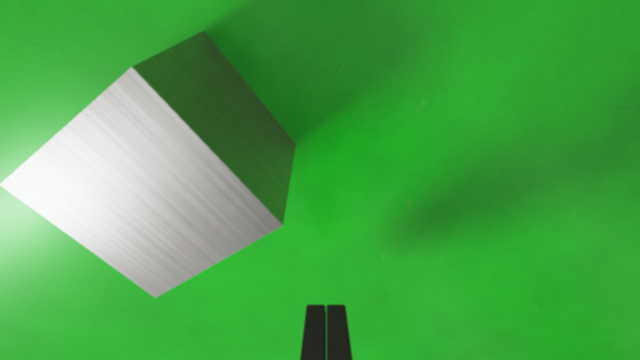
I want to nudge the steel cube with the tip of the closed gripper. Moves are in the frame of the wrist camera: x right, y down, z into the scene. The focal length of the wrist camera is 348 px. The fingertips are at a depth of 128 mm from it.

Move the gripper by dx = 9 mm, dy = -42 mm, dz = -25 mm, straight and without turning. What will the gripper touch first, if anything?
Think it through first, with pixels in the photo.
Path of the gripper's tip: [326, 322] to [357, 216]
Height above the table: 32 mm to 32 mm
Nothing is in the way.
Answer: Nothing

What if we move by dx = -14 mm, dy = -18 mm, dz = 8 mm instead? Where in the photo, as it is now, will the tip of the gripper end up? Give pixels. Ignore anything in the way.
[290, 269]

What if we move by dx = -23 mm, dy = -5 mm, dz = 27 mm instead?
[274, 288]
